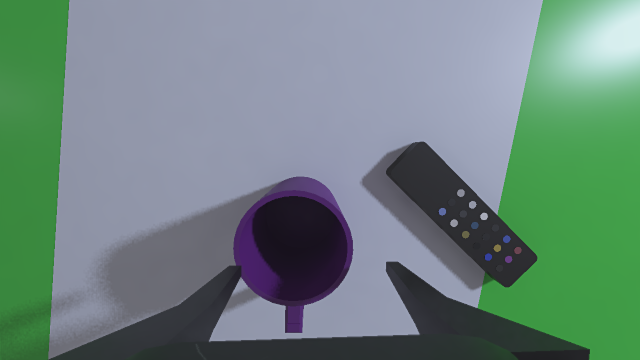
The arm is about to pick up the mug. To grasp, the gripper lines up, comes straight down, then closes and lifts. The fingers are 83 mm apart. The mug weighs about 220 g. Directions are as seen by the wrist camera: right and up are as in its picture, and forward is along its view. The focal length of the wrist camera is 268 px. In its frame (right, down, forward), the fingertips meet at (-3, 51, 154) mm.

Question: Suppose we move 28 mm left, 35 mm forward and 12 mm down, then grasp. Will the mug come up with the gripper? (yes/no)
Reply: no

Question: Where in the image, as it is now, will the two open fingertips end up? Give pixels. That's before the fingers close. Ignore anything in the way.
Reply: (215, 271) and (333, 268)

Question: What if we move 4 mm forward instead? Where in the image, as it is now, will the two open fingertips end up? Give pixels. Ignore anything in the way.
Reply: (243, 267) and (384, 263)

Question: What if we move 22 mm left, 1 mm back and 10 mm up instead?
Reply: (202, 252) and (347, 248)

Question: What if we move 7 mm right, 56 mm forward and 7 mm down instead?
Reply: (271, 254) and (377, 252)

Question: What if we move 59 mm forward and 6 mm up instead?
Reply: (263, 237) and (367, 234)
